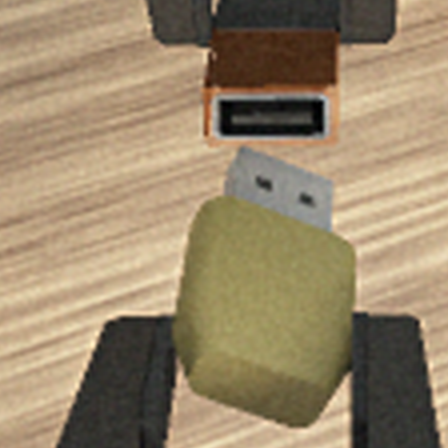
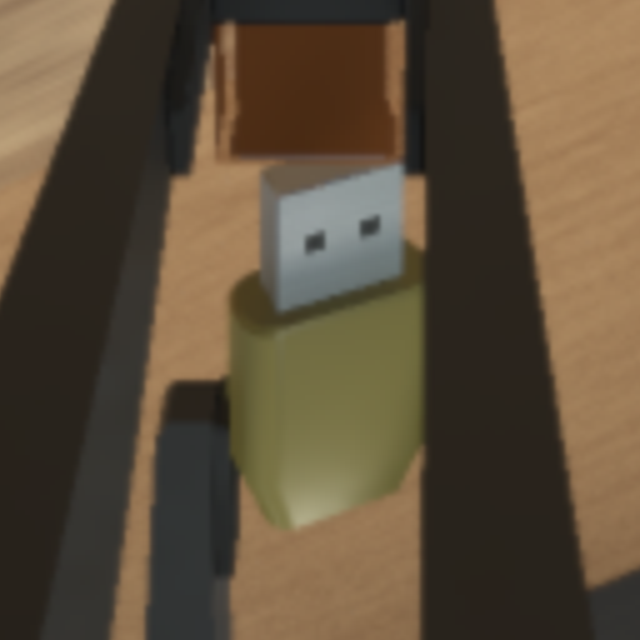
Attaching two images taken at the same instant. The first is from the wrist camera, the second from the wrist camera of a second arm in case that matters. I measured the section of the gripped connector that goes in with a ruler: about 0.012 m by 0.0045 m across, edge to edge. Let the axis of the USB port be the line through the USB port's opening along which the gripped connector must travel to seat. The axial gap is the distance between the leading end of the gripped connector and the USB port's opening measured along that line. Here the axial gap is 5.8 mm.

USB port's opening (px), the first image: (271, 117)
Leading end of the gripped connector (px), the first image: (280, 175)
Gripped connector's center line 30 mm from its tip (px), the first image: (261, 357)
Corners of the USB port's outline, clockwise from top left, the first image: (216, 99), (324, 98), (324, 134), (218, 135)
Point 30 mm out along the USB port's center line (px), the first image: (256, 282)
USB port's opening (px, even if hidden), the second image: (314, 134)
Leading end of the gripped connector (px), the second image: (332, 163)
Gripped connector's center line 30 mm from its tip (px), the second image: (331, 445)
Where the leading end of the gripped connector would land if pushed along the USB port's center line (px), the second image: (331, 105)
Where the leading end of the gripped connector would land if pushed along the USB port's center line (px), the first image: (282, 146)
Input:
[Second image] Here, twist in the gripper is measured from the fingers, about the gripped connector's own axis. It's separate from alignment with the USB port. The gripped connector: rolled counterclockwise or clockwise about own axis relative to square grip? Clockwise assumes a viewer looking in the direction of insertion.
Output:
Clockwise
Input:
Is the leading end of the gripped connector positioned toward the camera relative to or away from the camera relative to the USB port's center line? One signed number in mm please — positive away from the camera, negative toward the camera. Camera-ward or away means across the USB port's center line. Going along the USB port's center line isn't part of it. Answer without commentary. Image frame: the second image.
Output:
+4.2
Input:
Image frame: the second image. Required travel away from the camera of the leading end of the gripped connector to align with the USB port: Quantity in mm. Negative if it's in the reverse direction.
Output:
-4.2
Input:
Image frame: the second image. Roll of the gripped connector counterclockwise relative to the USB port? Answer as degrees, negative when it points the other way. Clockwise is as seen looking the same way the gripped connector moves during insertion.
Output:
-25
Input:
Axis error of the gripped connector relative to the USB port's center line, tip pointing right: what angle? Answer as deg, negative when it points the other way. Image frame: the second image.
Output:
+1
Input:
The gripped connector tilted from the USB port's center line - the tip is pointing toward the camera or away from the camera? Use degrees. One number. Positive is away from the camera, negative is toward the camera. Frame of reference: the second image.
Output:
-1
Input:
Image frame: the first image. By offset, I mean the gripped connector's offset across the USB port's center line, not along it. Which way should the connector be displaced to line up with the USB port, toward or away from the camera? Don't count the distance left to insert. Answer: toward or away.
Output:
toward
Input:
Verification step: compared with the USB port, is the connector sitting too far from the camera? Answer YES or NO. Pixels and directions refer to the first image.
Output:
YES
